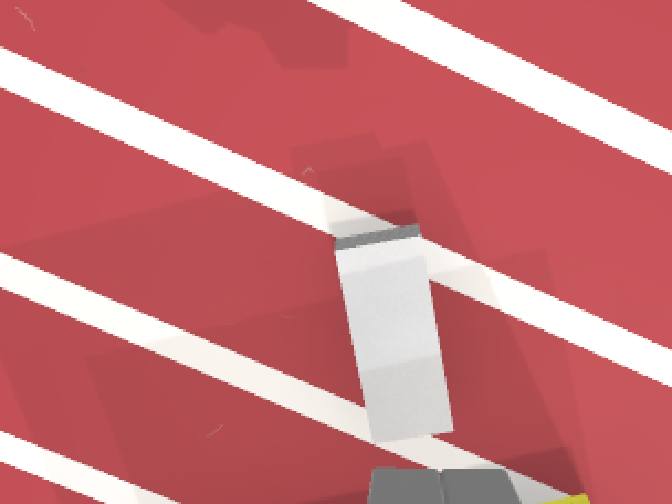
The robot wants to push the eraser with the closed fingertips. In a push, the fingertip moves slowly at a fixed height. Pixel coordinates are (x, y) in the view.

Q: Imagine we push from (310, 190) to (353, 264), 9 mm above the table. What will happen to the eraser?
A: It slides along with almost no turn.
